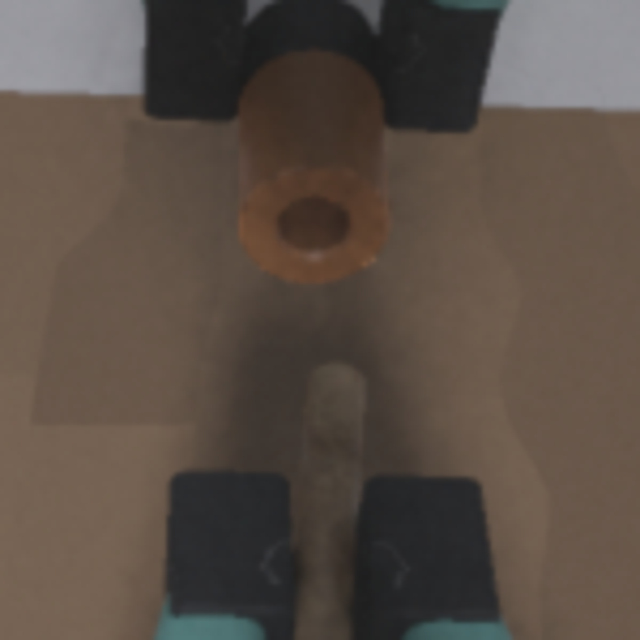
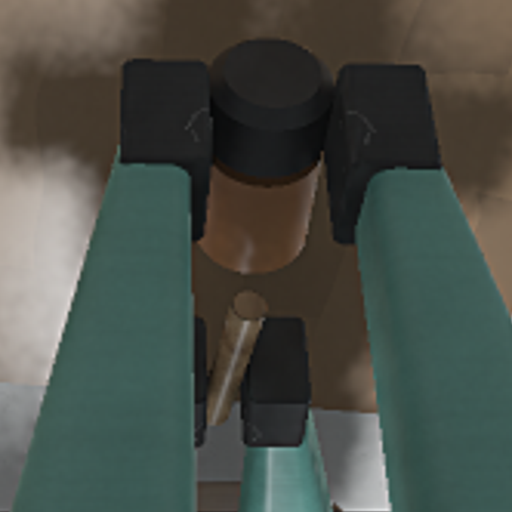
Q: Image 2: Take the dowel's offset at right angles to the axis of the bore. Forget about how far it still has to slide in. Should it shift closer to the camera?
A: Yes
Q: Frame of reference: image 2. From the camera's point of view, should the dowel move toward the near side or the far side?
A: Toward the near side.
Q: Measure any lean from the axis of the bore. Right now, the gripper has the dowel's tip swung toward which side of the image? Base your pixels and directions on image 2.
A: Right
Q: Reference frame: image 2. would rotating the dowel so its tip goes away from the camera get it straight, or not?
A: yes
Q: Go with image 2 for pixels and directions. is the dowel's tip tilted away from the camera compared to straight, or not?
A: no
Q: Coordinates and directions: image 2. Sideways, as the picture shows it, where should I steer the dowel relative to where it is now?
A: Further left
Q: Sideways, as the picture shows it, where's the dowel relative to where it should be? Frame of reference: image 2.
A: Too far right
